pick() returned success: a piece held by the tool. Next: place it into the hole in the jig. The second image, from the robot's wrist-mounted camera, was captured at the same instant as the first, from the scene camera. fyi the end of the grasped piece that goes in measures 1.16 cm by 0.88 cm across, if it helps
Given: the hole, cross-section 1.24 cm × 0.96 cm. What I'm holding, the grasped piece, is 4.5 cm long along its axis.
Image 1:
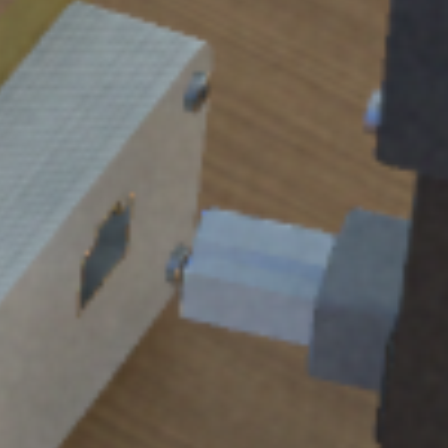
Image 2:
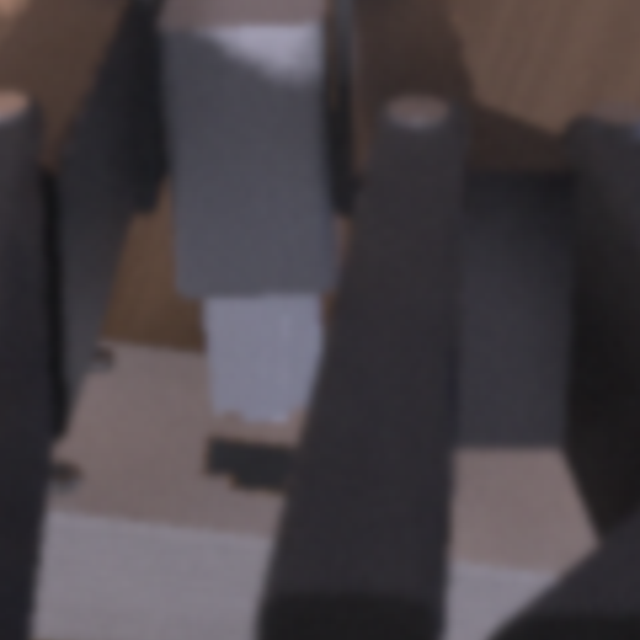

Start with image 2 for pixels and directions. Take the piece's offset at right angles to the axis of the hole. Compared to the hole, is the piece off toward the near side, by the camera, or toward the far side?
Toward the near side, 3.1 mm.

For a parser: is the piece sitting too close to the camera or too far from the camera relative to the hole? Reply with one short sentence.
It is too close to the camera.

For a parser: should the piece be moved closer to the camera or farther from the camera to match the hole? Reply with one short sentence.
It should be moved farther from the camera.

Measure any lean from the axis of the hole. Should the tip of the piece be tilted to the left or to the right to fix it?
The tip should be tilted to the left.

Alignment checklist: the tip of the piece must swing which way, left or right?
left
